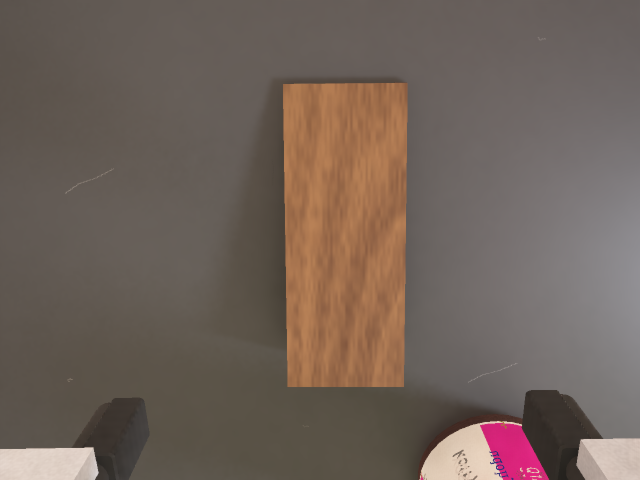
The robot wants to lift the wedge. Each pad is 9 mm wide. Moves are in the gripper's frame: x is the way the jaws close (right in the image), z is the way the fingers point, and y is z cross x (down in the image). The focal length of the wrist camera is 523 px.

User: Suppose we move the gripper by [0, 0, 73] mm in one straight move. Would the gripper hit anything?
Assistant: No.
